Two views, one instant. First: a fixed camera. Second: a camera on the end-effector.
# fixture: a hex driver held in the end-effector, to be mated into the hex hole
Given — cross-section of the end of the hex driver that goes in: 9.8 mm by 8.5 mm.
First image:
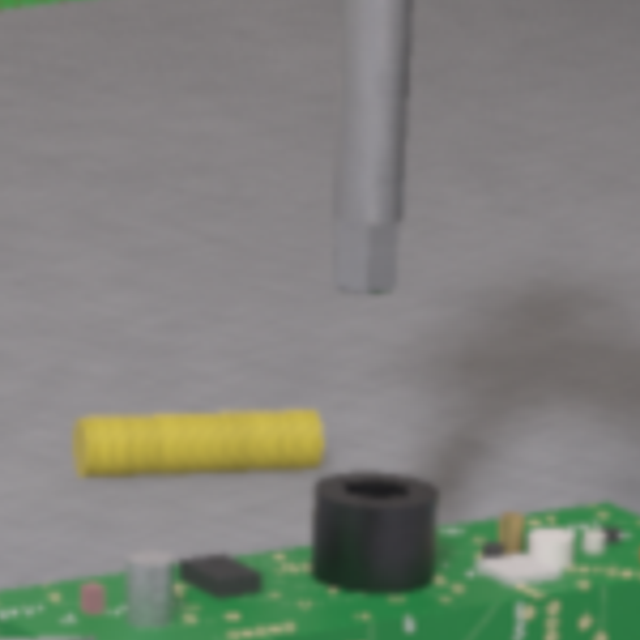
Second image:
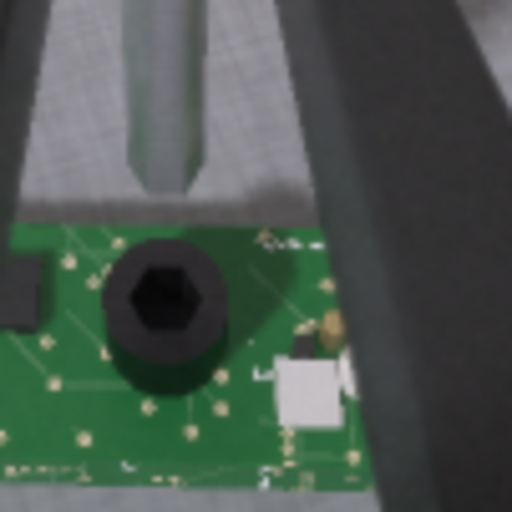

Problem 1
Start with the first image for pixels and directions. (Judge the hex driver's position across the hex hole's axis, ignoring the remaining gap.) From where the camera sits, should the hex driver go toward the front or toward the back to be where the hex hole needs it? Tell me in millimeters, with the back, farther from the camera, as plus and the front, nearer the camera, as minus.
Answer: -5.2 mm
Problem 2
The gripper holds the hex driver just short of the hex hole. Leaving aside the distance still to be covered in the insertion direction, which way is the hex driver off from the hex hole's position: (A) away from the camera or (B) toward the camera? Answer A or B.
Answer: A
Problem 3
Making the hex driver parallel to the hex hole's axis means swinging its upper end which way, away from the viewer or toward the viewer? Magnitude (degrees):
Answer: 0°
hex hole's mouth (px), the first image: [376, 489]
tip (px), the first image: [363, 288]
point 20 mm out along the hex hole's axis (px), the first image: [383, 350]
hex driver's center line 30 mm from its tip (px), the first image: [374, 73]
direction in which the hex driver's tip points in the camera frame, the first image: [-0.06, 0.94, 0.34]
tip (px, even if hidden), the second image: [165, 165]
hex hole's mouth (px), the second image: [165, 299]
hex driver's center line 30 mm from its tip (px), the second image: [163, 43]
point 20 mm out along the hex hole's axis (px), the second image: [164, 236]
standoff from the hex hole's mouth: 27.6 mm
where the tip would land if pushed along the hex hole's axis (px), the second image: [167, 256]
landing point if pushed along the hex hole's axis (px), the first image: [354, 478]
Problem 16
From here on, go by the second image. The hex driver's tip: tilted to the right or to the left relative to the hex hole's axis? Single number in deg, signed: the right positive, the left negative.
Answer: 0
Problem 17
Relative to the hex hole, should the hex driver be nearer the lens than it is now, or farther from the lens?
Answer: Nearer
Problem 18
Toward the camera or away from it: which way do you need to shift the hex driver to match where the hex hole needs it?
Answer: Toward
